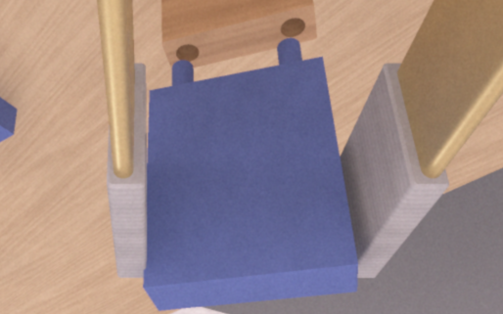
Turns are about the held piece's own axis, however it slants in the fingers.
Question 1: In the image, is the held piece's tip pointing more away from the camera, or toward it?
Away

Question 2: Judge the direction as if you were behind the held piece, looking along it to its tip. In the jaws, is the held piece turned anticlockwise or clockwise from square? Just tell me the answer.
Anticlockwise

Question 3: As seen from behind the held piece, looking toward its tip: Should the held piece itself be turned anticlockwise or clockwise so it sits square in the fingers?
Clockwise

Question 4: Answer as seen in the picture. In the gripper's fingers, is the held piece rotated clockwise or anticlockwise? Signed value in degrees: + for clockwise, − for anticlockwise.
-16.1
